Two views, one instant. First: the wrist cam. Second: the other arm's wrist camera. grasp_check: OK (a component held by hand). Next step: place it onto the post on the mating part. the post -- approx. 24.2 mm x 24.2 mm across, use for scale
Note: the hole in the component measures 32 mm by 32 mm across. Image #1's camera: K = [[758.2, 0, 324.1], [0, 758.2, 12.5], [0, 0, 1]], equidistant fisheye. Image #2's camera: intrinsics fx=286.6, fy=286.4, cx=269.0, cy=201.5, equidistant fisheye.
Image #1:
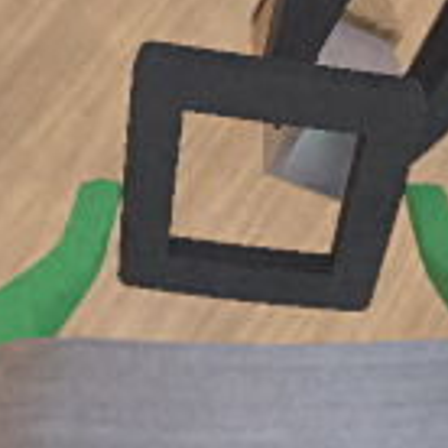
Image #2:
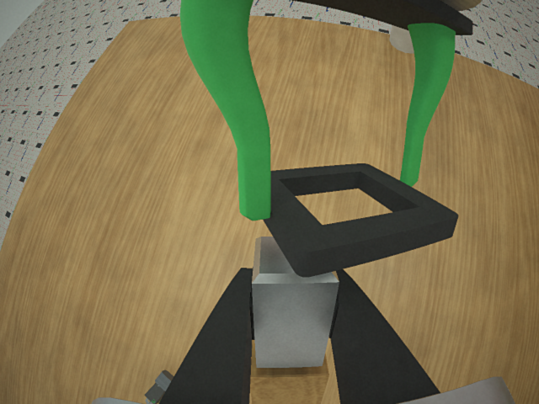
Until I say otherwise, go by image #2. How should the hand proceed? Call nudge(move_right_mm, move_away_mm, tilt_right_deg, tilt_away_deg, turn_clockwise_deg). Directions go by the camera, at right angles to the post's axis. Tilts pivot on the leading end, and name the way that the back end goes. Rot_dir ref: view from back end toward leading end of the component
nudge(-14.3, -8.3, 0, 1, 17)
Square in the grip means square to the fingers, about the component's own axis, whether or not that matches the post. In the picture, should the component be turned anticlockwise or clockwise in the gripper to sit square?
anticlockwise
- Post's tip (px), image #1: x=343, y=156
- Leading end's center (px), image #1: x=261, y=179
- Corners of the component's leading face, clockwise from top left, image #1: x=139, y=37, x=423, y=78, x=364, y=291, x=121, y=263
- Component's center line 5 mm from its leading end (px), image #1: x=262, y=194
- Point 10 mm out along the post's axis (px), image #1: x=347, y=184
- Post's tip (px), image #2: x=293, y=253
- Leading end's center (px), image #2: x=343, y=212
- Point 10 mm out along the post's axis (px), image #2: x=294, y=224
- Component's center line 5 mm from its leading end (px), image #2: x=345, y=197
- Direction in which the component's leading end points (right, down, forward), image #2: [0.00, 0.91, 0.42]
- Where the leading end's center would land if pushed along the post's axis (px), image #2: x=339, y=243
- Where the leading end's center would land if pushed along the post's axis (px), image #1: x=262, y=148
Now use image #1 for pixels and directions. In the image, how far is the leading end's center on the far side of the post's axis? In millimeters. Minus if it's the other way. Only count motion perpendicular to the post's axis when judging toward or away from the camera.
-3.5
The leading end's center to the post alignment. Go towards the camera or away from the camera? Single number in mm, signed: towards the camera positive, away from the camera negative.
-3.5
